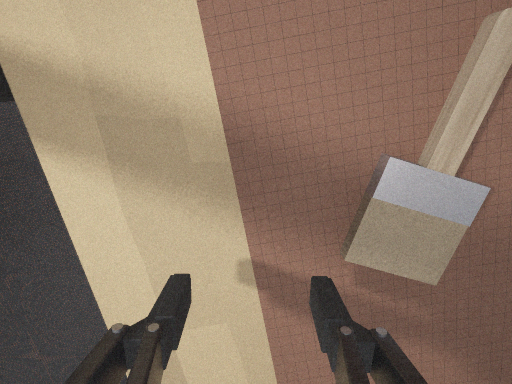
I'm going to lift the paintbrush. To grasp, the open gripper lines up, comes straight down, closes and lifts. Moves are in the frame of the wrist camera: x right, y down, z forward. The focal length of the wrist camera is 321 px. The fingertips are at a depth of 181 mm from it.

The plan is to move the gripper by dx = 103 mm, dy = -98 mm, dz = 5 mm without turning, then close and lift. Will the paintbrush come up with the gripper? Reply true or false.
true

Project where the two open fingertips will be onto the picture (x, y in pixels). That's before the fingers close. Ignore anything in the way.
(370, 115) and (485, 118)

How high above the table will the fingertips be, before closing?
5 mm

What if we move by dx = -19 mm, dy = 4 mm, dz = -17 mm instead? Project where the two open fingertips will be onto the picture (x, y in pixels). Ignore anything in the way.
(147, 306) and (278, 308)

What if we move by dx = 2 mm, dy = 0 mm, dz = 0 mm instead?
(194, 288) and (312, 290)

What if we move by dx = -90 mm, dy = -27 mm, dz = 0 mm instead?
(31, 240) and (151, 243)

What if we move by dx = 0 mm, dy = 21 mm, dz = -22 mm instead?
(182, 343) and (317, 345)

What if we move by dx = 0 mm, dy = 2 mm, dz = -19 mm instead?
(183, 303) and (316, 305)

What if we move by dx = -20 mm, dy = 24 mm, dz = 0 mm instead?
(155, 330) and (274, 332)
